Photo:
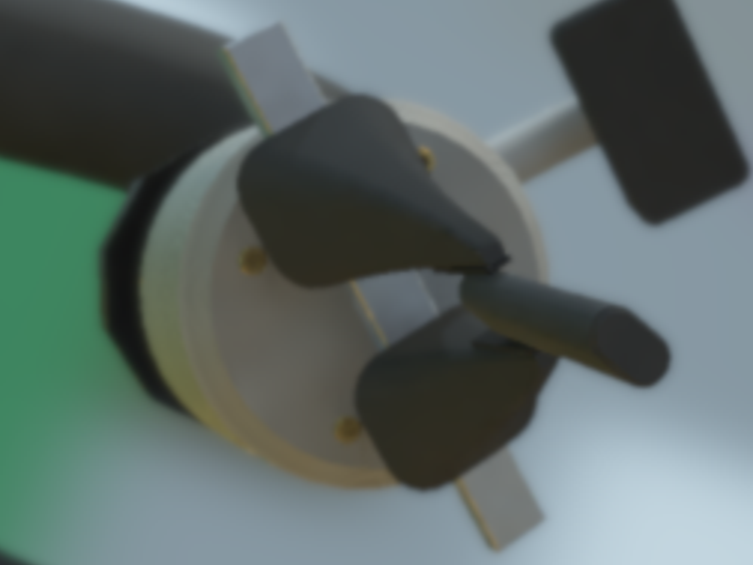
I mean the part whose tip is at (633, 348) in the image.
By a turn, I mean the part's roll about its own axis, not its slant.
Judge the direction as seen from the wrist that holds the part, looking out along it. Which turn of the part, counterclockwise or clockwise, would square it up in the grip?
counterclockwise
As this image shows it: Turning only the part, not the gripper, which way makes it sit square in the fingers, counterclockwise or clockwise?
clockwise
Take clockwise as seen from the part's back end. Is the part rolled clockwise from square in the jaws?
yes
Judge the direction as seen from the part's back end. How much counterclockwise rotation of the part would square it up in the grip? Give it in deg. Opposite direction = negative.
24
